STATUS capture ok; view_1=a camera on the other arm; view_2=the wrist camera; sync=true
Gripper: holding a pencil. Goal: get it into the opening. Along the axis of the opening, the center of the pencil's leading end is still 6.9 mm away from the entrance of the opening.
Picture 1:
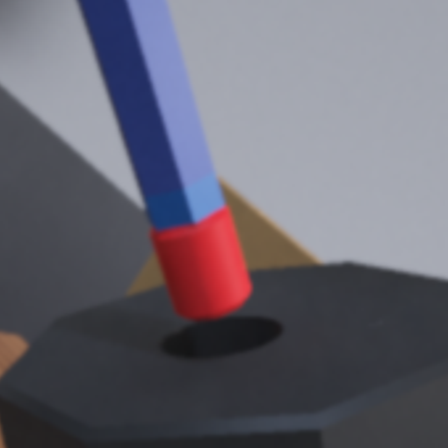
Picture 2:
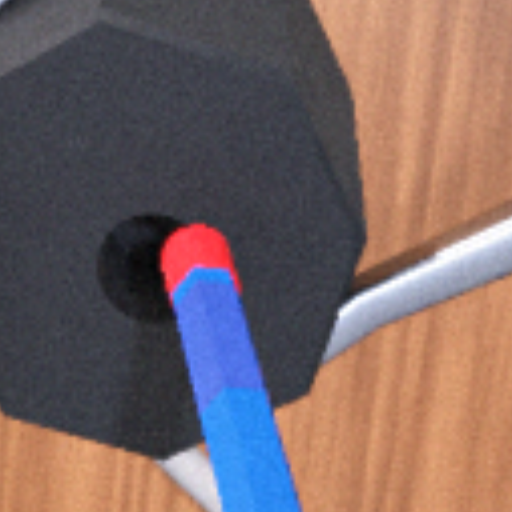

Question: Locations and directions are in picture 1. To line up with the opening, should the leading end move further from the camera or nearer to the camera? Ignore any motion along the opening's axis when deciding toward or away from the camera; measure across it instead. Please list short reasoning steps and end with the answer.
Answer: Picture 1: leading end at [214, 306], opening at [220, 336]
Picture 2: leading end at [195, 255], opening at [153, 269]
Let g be the gap along the axis, d the offset away from picture 1's camera, and s the offset to the right in picture 1
s ≈ -0.3 mm
In picture 1 it looks 3.9 mm out along the axis: 0.95 g + 0.3 d = 3.9
In picture 2 it looks 6.0 mm across the axis (right is positive): -0.65 d - 0.76 s = 6.0
Solving: g = 6.9 mm, d = -8.9 mm
Answer: Further

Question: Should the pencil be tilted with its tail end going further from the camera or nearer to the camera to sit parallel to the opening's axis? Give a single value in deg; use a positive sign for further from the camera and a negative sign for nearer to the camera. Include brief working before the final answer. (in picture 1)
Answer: If it were straight, the pencil would be seen about 74° from end-on
It's seen about 70° from end-on
Its tail end leans 74 - 70 = 4° nearer to the camera, so its leading end points further from the camera
Answer: 4

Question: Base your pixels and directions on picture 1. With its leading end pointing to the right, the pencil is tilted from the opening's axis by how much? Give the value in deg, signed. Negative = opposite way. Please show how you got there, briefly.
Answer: Leading end at [214, 306]
30 mm back along its center line: [141, 66]
If it were straight, that would be at [180, 54]
The difference has a component of 39.8 px to the left
At about 8.61 px/mm, that's 39.8 / 8.61 = 4.6 mm
Its tail end leans asin(4.6 / 30) = 9° that way, so its leading end points to the right
Answer: 9
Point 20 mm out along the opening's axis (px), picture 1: [201, 190]
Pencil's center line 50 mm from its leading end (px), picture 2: [243, 438]
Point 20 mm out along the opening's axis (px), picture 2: [145, 327]
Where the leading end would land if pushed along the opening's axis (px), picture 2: [197, 237]
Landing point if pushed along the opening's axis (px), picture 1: [221, 356]
